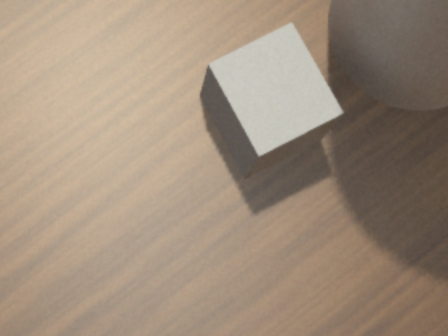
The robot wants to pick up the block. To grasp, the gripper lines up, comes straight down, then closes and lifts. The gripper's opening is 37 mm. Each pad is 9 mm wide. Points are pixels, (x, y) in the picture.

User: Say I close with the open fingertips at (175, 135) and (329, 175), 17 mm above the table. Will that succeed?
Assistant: No
